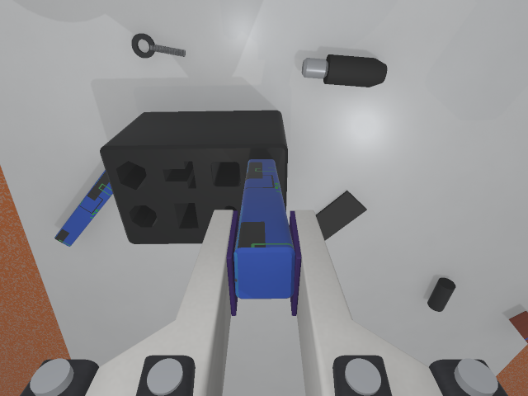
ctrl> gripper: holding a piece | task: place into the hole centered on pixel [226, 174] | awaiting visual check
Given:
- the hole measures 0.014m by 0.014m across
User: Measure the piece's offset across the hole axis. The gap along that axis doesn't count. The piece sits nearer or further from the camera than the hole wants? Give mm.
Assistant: Nearer, 5.0 mm.
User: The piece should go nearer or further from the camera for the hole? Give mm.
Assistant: Further, 5.0 mm.
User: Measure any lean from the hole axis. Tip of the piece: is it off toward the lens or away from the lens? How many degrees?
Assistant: Away from the lens, 12°
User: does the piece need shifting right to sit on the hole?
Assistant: no
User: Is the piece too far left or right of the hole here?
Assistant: right
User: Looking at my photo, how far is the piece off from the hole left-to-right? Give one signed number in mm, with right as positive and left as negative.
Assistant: +17.6 mm
